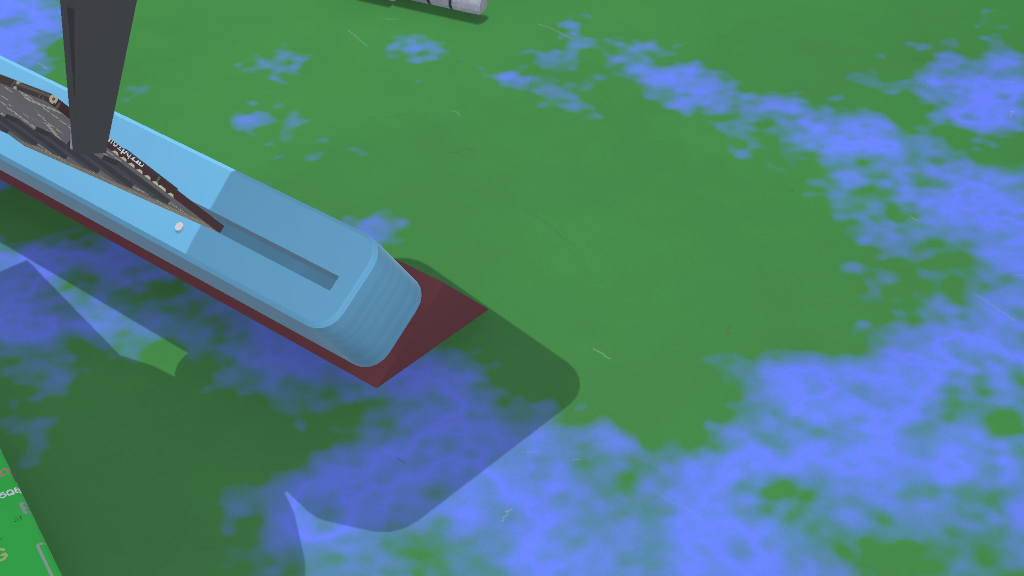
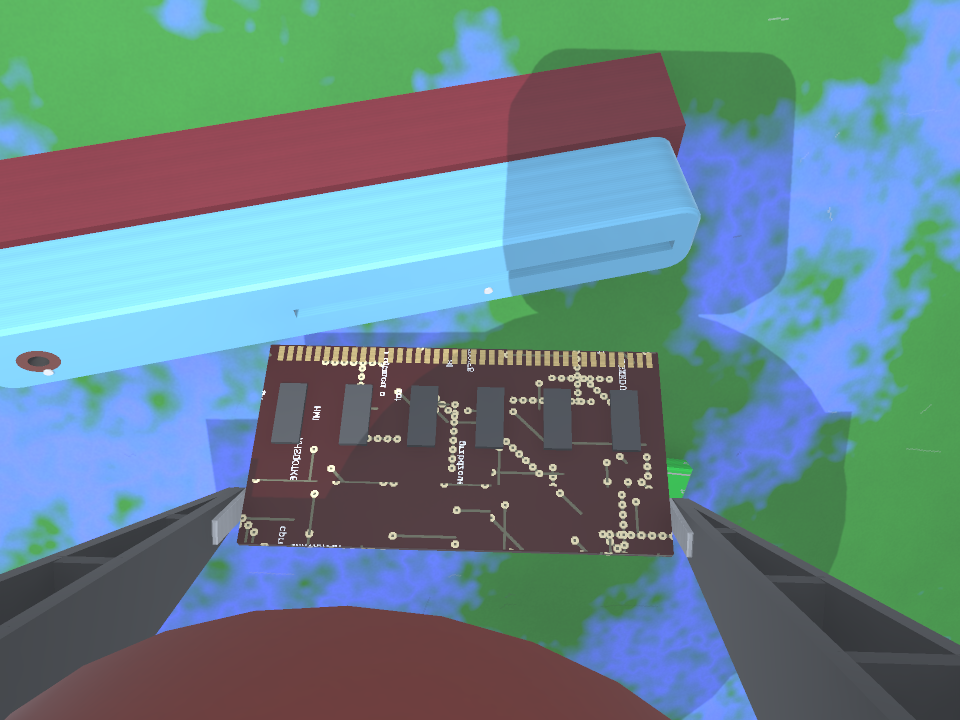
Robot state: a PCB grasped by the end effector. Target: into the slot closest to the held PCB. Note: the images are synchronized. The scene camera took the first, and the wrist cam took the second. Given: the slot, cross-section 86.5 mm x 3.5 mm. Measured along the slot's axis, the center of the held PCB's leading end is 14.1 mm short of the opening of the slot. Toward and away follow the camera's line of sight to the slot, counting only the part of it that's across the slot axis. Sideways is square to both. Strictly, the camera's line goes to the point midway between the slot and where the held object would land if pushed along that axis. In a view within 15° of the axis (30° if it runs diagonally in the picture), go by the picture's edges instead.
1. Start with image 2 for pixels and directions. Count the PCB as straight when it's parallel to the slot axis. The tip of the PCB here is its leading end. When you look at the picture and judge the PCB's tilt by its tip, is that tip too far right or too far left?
The tip is too far right.
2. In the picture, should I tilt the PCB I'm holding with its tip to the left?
Yes
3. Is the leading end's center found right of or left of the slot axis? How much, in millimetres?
9 mm left
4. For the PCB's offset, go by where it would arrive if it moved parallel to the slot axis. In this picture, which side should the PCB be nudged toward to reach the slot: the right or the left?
It should be nudged toward the right.
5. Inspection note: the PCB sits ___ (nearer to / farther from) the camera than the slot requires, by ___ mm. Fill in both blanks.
Farther from, 4 mm
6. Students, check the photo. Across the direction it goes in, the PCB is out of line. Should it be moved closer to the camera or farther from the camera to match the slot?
Closer
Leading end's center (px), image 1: (116, 182)
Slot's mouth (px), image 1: (191, 209)
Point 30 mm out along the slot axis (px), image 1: (110, 141)
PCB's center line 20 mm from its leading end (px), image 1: (45, 130)
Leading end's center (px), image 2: (463, 349)
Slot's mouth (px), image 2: (488, 278)
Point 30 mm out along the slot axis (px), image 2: (518, 396)
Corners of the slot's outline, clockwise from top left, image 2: (294, 309), (673, 240), (670, 249), (298, 318)
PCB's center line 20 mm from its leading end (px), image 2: (459, 433)
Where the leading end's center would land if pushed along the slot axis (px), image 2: (450, 297)
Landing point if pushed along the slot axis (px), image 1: (153, 213)
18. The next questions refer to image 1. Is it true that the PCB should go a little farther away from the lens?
No
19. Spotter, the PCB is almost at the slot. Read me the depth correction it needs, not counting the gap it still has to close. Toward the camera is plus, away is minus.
+8 mm
